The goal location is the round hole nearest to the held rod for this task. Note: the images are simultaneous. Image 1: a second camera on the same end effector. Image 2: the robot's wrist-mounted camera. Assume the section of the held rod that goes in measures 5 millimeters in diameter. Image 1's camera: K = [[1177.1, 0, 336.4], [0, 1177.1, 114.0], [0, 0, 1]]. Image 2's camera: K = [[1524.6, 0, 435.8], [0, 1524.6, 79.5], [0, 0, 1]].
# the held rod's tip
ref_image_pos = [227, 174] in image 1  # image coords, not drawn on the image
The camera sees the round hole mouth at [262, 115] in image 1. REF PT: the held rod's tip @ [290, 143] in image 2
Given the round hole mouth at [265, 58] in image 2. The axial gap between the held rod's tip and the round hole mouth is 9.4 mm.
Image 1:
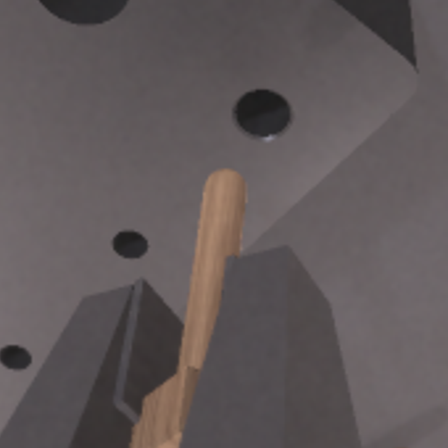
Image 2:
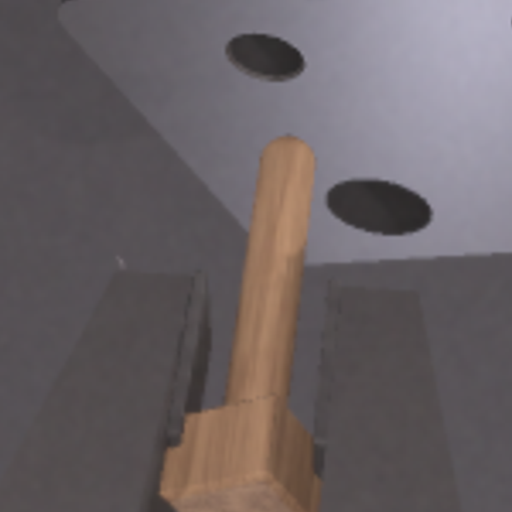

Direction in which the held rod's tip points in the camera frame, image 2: [0.03, -0.70, 0.71]
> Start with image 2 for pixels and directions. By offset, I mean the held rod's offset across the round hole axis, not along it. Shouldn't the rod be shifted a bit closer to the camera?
No
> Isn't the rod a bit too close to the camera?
Yes
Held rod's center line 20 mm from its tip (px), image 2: [266, 323]
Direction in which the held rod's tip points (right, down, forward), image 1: [0.03, -0.70, 0.71]
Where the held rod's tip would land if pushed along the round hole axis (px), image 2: [310, 60]
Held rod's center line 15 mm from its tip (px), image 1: [214, 275]
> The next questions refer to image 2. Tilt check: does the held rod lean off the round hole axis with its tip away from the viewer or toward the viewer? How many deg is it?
Away, 12 degrees
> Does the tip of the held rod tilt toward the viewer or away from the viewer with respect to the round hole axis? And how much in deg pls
Away, 12 degrees
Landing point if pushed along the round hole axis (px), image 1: [233, 131]
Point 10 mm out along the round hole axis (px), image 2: [241, 146]
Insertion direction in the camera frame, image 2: [0.15, -0.81, 0.57]
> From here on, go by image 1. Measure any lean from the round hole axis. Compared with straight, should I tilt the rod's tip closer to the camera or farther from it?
Farther from the camera.
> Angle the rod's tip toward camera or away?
away
